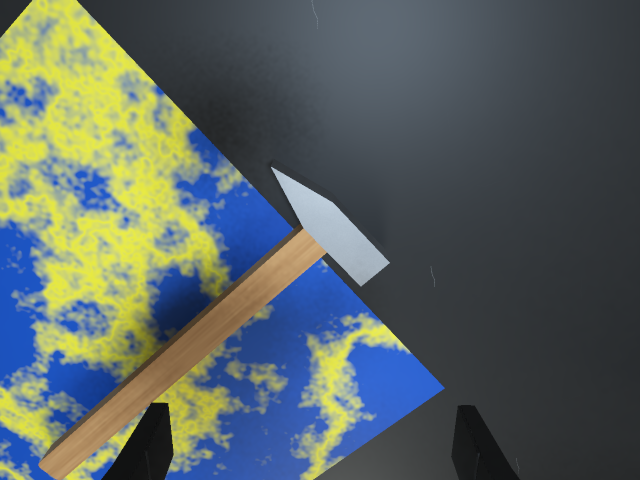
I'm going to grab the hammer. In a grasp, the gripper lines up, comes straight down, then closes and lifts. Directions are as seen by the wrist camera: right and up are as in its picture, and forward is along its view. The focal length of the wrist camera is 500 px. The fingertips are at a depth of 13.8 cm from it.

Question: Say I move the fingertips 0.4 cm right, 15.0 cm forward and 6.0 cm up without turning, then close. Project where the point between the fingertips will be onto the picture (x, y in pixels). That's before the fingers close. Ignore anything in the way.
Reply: (323, 226)

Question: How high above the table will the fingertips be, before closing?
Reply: 1.0 cm

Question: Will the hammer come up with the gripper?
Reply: Yes

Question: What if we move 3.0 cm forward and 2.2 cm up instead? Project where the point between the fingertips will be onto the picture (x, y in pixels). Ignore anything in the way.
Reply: (314, 330)

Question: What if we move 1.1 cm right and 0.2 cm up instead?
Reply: (353, 422)
